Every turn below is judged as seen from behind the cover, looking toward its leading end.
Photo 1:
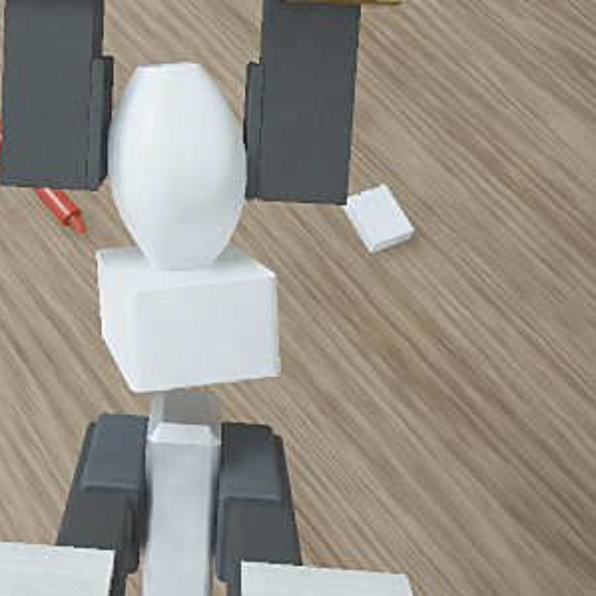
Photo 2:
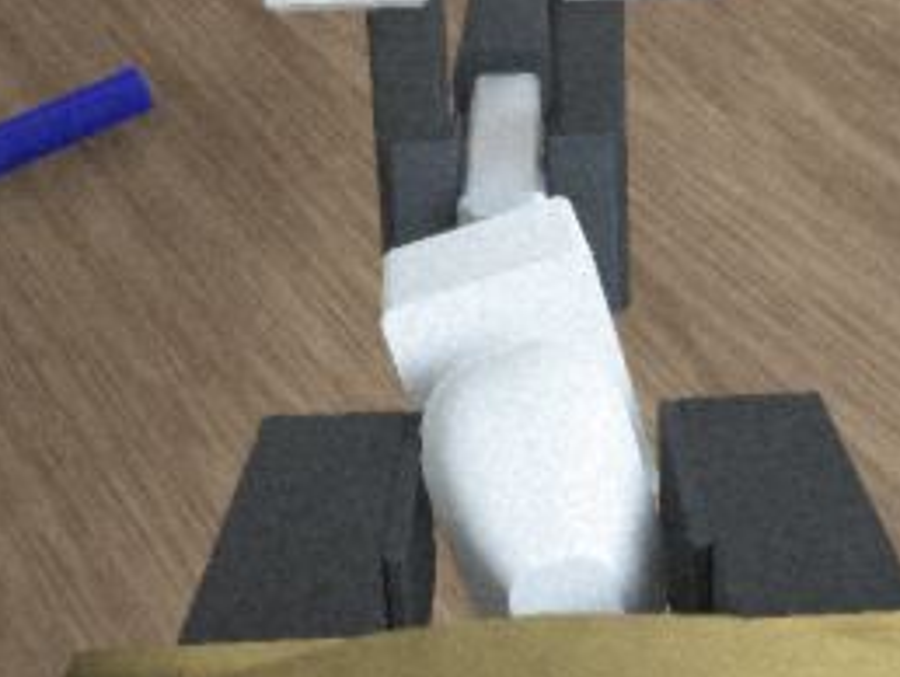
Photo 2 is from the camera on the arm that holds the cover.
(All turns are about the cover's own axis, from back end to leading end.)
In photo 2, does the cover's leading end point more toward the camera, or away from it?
away
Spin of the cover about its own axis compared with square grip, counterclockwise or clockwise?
counterclockwise
